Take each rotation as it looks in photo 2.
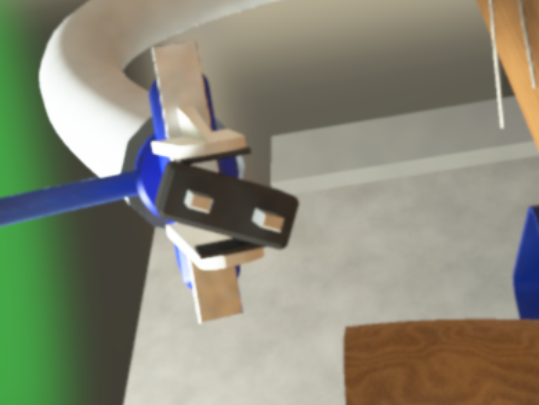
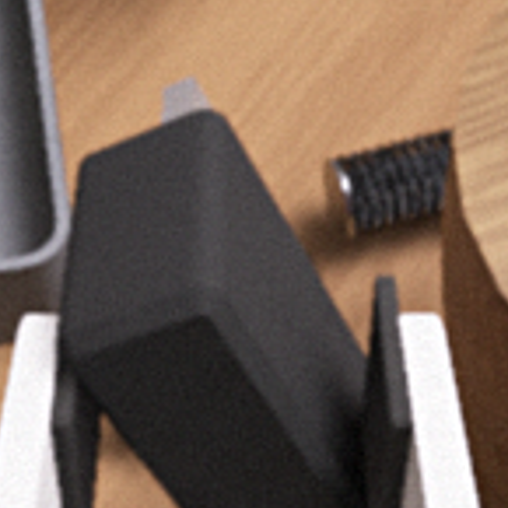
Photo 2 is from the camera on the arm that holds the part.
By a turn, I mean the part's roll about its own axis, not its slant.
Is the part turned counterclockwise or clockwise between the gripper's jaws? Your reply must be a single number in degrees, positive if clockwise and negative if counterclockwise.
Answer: -26
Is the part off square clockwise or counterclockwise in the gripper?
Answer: Counterclockwise
